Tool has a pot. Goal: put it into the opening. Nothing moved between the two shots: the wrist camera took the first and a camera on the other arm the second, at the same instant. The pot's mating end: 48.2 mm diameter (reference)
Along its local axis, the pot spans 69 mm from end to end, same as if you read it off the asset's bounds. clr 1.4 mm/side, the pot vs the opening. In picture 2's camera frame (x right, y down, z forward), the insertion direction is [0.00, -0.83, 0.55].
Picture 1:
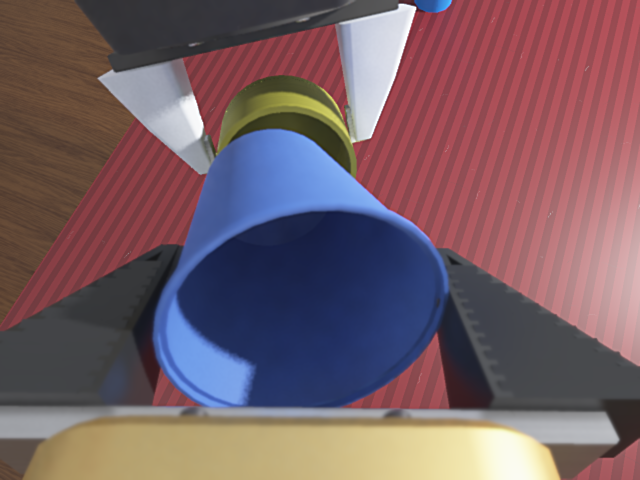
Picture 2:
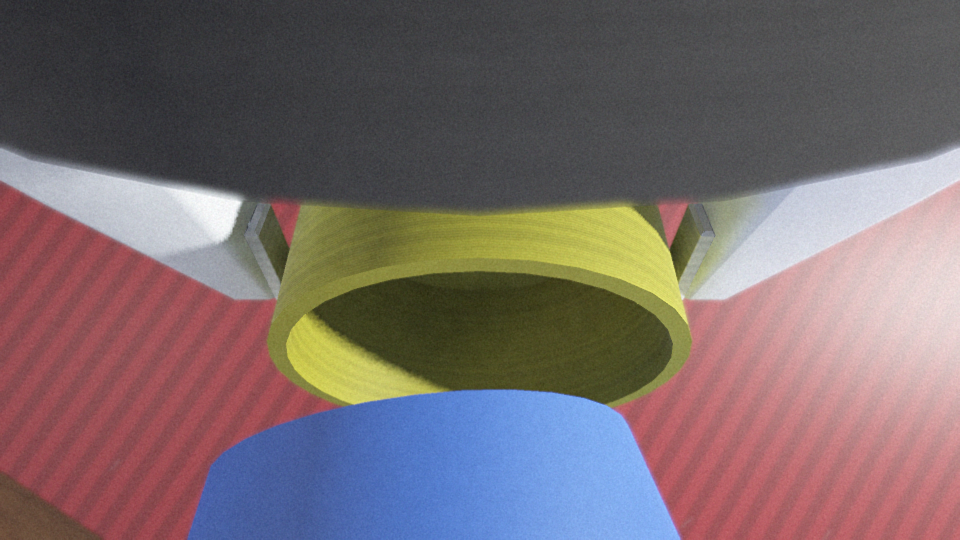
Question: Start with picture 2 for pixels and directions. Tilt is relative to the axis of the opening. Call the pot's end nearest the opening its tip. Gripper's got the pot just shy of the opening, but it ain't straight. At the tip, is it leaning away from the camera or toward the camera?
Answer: Away

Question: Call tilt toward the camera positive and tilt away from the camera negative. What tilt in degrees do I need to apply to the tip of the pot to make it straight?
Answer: +3°

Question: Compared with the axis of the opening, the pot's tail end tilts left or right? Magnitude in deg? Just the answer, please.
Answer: 7° right

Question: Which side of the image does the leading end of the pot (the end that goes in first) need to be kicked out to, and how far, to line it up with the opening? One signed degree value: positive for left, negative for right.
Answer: -7°

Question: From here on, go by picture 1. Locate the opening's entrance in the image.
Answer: (287, 174)

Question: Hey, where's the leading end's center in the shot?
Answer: (272, 192)

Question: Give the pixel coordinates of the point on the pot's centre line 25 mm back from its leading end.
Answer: (282, 230)

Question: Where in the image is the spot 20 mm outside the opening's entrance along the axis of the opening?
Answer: (289, 202)

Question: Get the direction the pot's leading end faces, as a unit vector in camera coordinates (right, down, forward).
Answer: [-0.22, -0.57, 0.79]

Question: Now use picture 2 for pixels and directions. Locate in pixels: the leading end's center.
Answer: (430, 469)

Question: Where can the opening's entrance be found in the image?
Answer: (479, 369)

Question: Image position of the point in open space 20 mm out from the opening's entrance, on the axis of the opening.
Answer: (479, 533)

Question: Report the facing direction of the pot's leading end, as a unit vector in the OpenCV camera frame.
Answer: [-0.13, -0.80, 0.58]

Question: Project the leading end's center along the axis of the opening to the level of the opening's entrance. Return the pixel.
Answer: (435, 365)

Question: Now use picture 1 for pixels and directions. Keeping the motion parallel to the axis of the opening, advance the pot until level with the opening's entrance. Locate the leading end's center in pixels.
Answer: (271, 174)

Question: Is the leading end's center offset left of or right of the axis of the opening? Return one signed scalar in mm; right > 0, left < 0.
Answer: -6.2

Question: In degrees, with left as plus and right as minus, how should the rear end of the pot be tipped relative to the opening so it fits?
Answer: +7°
